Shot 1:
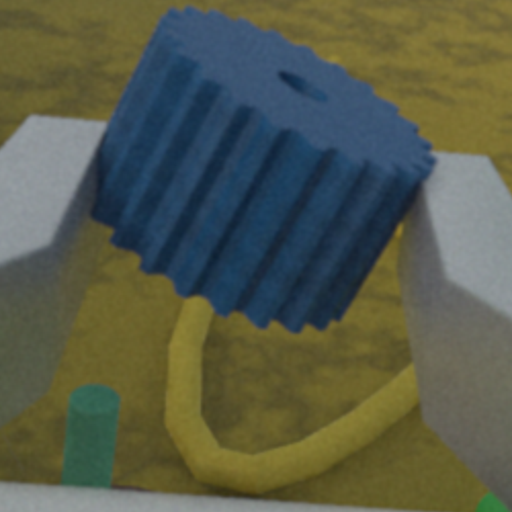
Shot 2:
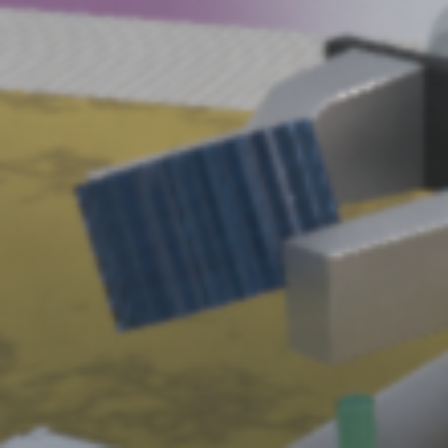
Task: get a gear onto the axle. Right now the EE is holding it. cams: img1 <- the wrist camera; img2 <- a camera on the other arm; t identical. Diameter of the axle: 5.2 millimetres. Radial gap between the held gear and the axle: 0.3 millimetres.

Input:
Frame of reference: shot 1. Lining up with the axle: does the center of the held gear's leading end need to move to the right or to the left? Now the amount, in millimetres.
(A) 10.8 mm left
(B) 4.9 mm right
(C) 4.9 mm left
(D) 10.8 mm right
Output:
A

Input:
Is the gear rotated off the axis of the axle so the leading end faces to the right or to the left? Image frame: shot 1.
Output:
left

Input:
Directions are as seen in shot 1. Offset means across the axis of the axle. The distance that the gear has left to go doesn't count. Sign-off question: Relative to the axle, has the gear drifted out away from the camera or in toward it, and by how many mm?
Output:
Out away from the camera, 9.8 mm

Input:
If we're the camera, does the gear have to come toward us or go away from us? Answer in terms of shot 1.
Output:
toward us
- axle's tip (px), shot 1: [95, 396]
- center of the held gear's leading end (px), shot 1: [218, 237]
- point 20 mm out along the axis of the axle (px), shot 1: [113, 222]
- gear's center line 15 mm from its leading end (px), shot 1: [283, 121]
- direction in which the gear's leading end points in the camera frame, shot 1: [-0.48, 0.83, 0.30]
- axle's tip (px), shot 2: [354, 399]
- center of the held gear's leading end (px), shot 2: [236, 297]
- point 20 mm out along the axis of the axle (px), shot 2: [345, 254]
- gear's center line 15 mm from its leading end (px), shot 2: [202, 185]
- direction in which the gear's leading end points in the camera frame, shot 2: [0.28, 0.95, 0.14]
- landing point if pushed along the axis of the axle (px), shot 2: [245, 404]
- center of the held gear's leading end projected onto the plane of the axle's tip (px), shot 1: [201, 355]

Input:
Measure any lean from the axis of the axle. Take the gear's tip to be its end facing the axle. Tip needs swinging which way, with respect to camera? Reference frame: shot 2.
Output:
Away from the camera.
